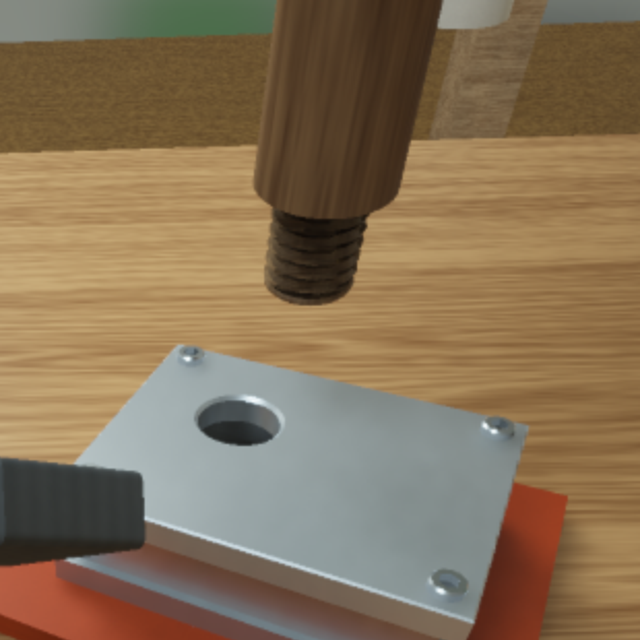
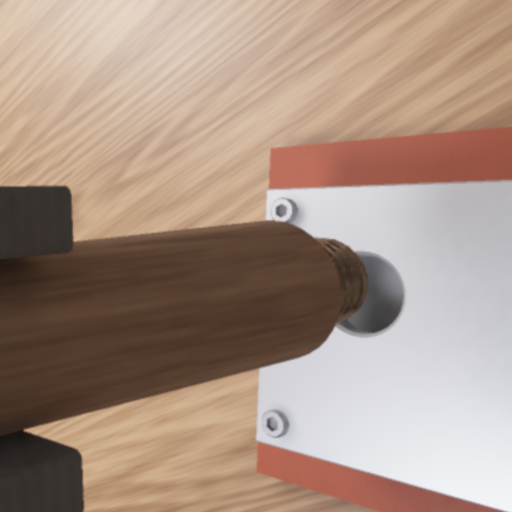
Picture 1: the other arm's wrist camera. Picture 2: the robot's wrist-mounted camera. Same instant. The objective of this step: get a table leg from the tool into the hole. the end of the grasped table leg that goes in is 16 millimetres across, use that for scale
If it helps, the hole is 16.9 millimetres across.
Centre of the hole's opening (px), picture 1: x=239, y=419
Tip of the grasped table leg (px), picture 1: x=307, y=282
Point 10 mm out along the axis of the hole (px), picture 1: x=245, y=375
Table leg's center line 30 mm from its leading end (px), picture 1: x=340, y=95
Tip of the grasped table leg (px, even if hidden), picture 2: x=325, y=280
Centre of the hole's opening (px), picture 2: x=360, y=294
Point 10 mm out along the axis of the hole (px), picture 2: x=336, y=293
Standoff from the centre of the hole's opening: 29.0 mm
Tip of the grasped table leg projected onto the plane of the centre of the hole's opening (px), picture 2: x=400, y=283
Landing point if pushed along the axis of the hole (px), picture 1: x=281, y=422
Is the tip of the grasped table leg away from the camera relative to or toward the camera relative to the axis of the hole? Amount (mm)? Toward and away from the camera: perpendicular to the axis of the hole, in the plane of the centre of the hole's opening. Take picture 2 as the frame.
Toward, 8.2 mm
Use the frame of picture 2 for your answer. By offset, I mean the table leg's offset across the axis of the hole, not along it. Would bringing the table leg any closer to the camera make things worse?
Yes
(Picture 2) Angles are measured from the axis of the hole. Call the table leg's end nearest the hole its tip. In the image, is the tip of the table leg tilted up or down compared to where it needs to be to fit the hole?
up
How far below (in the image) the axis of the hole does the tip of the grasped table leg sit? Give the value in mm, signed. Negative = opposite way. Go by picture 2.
-2.5
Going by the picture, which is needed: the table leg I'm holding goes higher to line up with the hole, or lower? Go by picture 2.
lower
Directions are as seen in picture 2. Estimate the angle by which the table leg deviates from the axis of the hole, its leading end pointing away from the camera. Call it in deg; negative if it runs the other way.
1.1
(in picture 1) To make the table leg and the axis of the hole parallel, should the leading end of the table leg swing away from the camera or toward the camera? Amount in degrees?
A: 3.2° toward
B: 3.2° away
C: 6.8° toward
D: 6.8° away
C
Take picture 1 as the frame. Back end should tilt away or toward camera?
away
